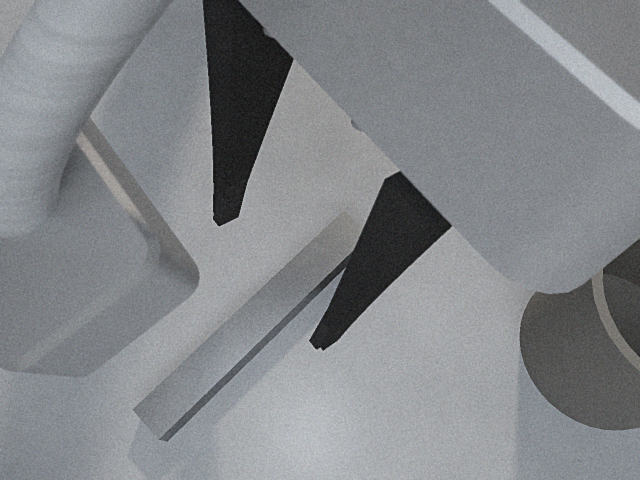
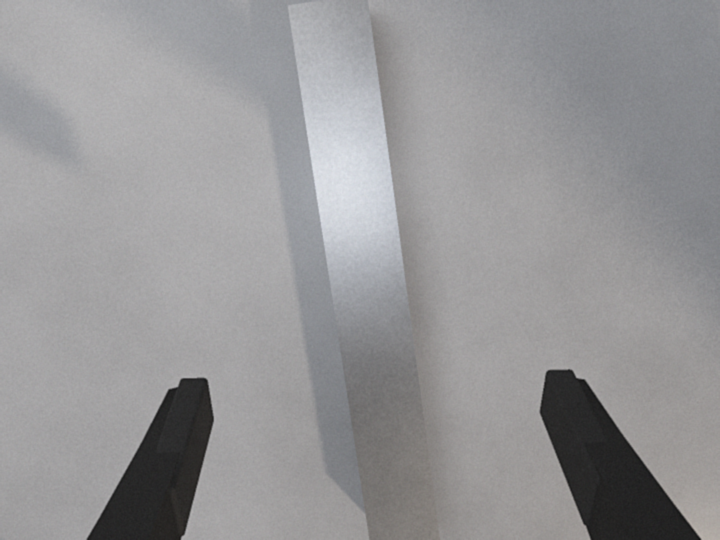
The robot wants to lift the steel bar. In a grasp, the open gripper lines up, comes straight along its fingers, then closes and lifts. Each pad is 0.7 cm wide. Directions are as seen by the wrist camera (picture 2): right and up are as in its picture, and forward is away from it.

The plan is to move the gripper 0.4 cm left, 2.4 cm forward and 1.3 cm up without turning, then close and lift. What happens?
The fingers miss it, and close on air.
